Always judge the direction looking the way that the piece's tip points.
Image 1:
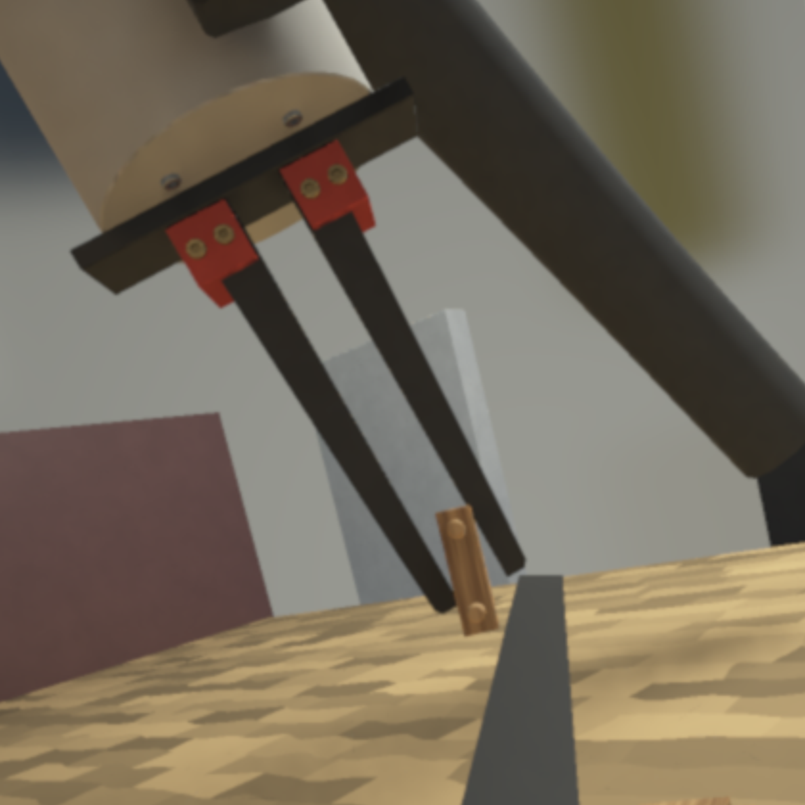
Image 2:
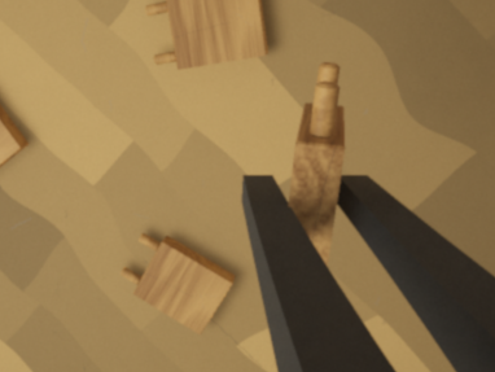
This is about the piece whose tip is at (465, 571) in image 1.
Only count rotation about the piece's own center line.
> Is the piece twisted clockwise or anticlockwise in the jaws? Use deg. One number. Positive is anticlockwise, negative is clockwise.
16
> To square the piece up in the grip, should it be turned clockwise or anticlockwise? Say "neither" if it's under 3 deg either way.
clockwise
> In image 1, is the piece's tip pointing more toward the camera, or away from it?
toward
